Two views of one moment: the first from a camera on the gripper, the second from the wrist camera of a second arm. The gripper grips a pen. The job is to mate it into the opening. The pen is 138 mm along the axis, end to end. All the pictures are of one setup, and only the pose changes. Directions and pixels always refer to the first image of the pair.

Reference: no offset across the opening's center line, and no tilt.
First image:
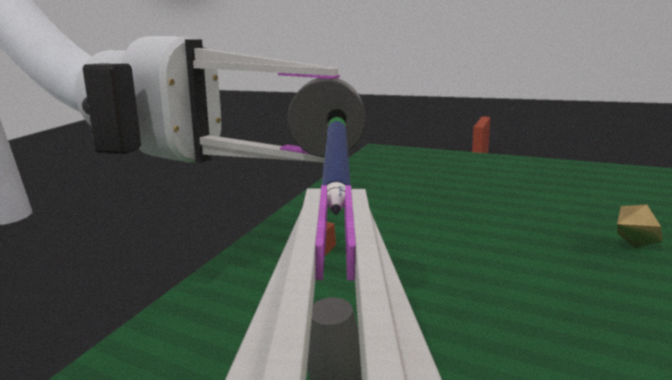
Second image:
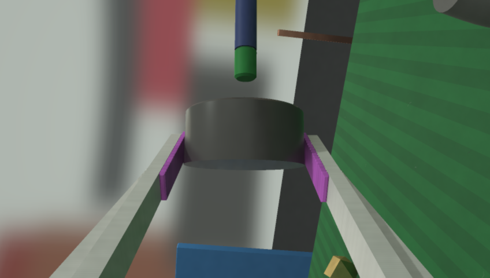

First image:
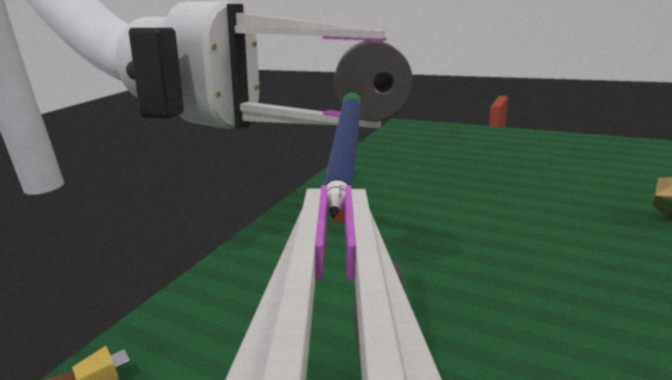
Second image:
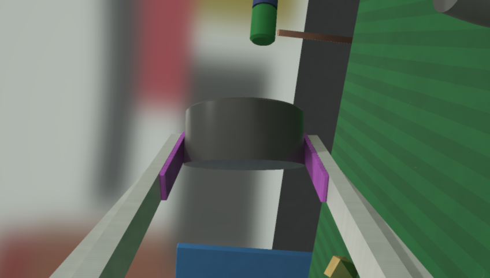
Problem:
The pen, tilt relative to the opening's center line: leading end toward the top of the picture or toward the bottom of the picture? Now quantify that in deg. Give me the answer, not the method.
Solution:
4 deg up
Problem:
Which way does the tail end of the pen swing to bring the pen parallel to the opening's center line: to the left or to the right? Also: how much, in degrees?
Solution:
2 deg right
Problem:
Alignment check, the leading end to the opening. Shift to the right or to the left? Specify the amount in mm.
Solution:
19 mm right
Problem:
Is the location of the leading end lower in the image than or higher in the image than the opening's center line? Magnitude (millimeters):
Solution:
6 mm lower
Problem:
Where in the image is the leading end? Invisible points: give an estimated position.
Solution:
(352, 100)

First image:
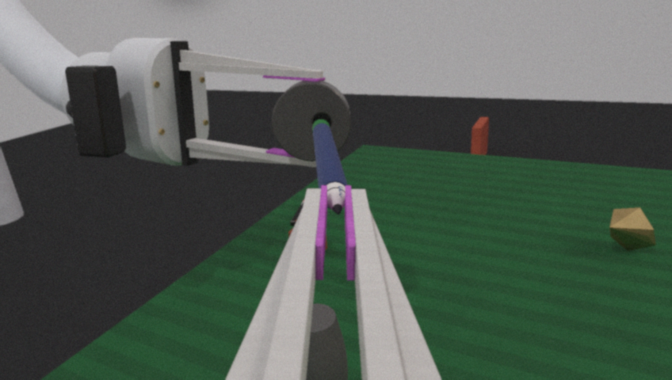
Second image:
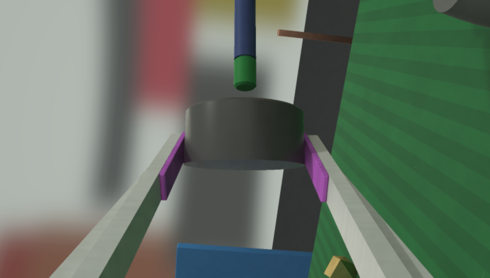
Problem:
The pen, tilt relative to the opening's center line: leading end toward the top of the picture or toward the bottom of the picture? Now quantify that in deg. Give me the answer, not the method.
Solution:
1 deg down
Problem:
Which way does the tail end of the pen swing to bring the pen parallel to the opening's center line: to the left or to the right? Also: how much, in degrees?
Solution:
4 deg left
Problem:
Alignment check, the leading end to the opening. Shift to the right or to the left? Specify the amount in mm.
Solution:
0 mm
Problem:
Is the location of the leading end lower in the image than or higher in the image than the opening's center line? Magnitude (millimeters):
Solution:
0 mm
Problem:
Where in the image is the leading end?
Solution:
(320, 127)

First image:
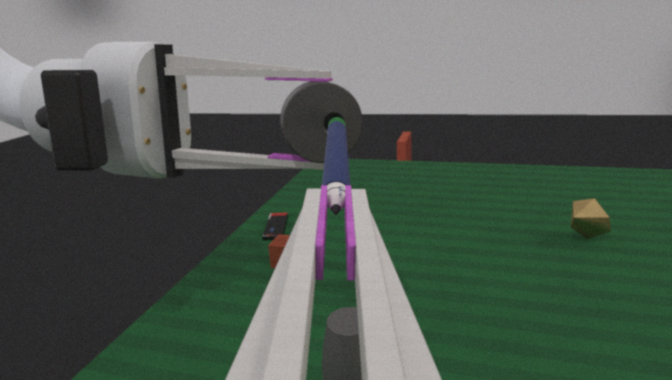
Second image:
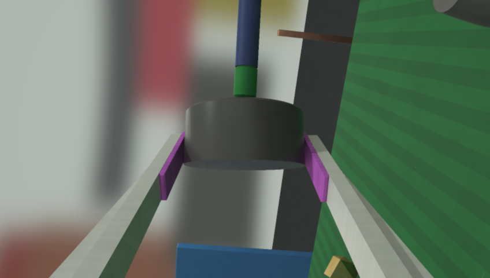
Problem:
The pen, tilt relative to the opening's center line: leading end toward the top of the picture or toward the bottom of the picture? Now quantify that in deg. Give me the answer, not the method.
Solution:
2 deg up
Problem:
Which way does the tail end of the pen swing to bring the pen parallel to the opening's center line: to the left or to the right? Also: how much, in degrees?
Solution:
10 deg right
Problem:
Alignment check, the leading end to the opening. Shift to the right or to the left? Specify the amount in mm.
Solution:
0 mm
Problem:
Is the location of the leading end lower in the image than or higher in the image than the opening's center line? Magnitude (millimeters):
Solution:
0 mm
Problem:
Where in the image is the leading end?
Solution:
(336, 125)

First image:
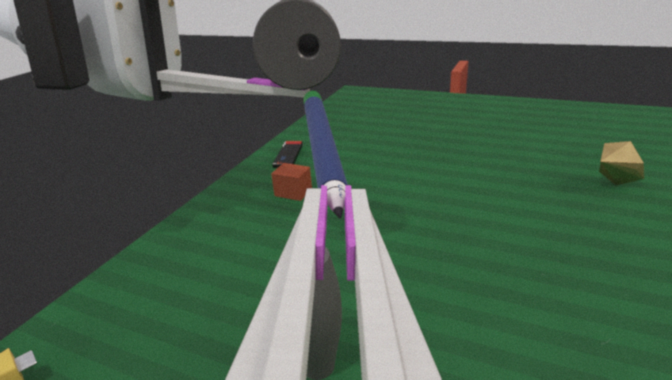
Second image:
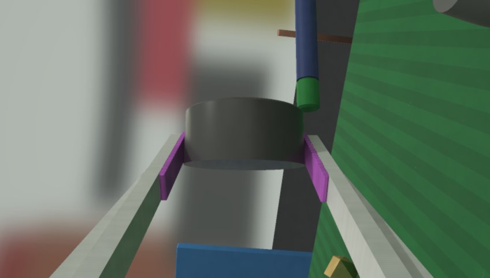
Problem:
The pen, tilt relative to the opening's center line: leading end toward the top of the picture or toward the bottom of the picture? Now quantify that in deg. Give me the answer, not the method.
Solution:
1 deg up
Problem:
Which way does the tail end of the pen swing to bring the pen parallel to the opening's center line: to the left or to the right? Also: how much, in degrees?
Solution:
3 deg left
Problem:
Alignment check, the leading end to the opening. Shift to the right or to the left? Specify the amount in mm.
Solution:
1 mm left
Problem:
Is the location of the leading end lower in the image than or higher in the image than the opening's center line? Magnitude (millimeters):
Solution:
28 mm lower
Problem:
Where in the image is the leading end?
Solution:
(312, 99)
